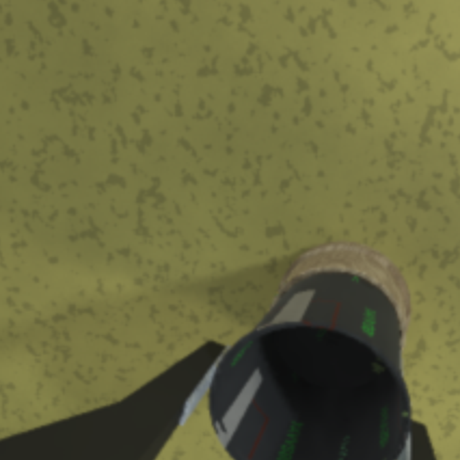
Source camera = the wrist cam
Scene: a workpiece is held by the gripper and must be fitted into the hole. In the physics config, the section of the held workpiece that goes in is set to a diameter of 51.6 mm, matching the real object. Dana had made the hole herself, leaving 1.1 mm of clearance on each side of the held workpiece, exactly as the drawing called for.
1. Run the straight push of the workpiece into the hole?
Not yet. Move the workpiece 2.0 mm away from the camera. Then guide it straight in.
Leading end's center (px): [335, 333]
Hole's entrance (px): [335, 333]
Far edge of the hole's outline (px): [318, 386]
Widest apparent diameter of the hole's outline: 131 px
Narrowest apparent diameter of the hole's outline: 117 px
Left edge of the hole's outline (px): [272, 313]
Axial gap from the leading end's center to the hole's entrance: 4.7 mm
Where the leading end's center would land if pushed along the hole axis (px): [337, 328]
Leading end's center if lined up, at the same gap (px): [334, 338]
